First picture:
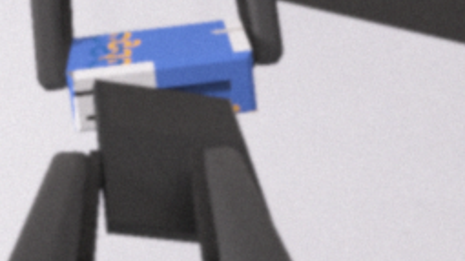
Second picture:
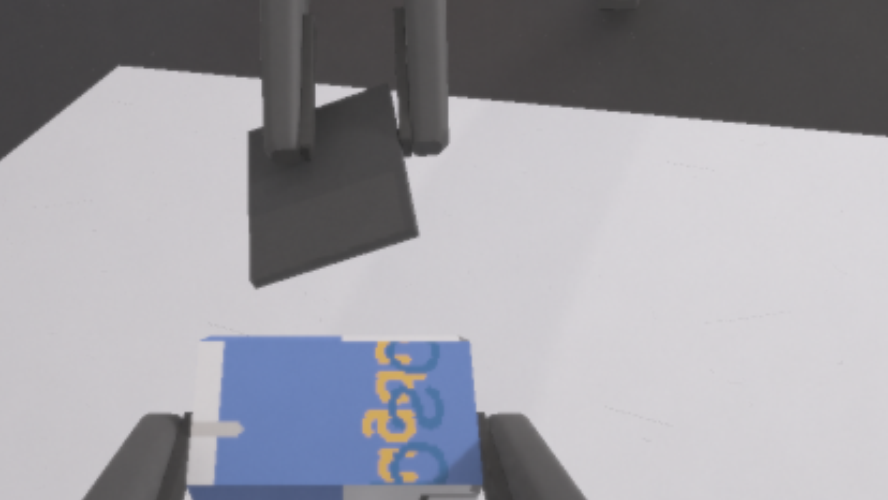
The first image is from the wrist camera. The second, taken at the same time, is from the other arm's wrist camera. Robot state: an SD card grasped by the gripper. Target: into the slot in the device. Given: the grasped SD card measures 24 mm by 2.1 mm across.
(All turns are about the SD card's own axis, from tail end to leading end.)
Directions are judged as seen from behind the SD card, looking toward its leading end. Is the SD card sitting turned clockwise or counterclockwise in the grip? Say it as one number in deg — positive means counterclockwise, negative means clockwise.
-16
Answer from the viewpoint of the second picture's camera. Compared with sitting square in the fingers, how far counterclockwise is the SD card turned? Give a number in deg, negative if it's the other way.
16
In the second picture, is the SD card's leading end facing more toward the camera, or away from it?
Toward
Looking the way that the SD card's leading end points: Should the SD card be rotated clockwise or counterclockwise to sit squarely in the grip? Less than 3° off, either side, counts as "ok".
Counterclockwise
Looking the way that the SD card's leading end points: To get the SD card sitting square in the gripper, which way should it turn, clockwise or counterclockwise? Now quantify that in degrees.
Counterclockwise, 16°
